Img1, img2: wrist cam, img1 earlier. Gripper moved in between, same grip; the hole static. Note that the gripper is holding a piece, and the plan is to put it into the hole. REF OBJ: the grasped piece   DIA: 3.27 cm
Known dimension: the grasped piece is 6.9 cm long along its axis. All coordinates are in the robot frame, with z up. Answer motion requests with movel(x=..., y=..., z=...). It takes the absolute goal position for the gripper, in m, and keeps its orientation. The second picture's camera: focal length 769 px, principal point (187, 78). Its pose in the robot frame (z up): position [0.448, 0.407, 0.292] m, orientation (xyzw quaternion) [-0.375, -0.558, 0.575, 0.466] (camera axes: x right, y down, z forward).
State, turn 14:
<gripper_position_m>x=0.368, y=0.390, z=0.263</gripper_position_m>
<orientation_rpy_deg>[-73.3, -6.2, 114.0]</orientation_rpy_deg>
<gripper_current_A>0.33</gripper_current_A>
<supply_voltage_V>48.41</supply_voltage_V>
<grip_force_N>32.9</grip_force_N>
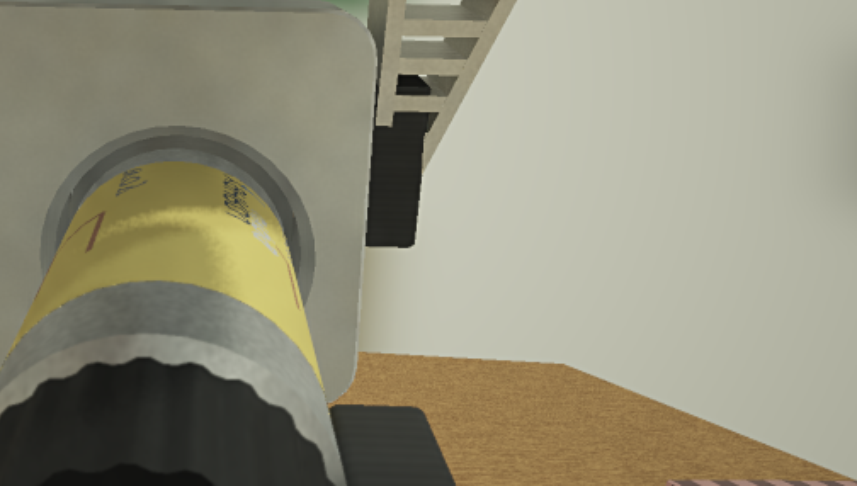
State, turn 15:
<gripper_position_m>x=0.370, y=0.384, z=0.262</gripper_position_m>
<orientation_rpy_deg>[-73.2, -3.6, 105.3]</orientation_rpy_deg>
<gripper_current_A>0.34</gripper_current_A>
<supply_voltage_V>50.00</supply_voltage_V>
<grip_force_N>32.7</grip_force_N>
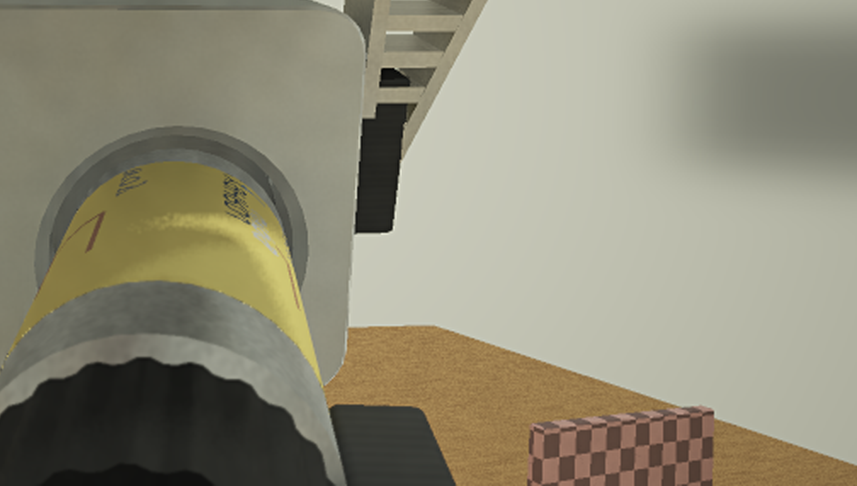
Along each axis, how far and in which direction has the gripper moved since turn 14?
x=0.002, y=-0.006, z=-0.001
